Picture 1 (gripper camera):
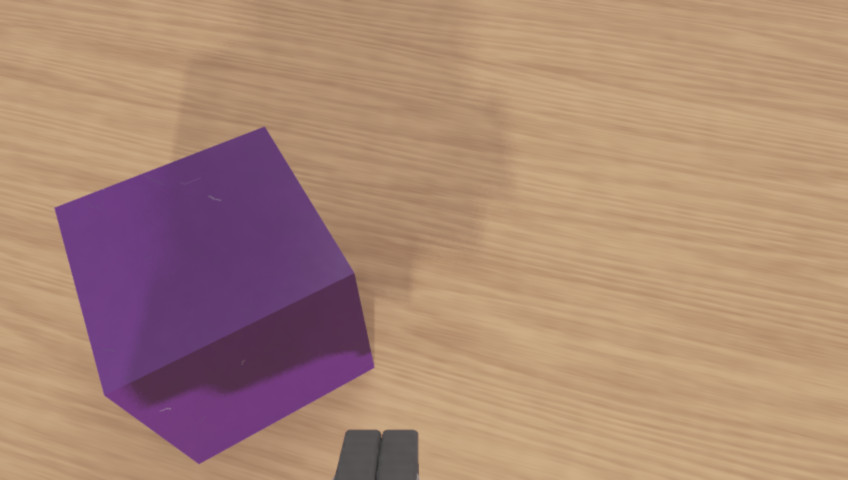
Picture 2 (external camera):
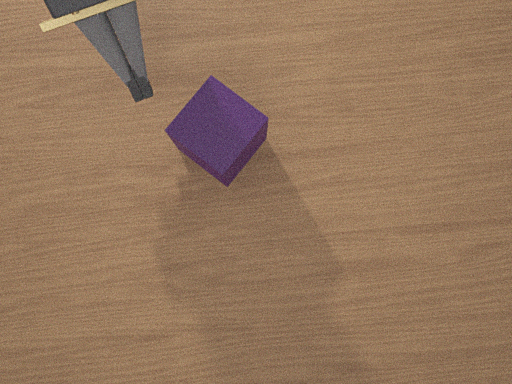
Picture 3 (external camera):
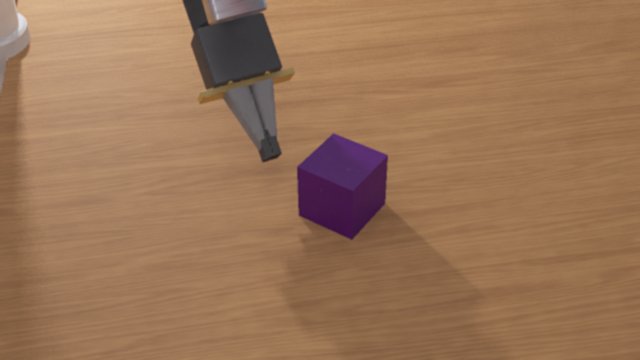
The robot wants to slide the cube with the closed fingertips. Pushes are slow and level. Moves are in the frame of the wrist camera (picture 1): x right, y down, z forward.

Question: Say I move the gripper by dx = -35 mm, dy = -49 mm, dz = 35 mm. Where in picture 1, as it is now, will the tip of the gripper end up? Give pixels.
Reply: [262, 234]

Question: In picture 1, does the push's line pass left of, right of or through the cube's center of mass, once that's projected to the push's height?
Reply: Right of it

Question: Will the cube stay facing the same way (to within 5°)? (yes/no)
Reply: no
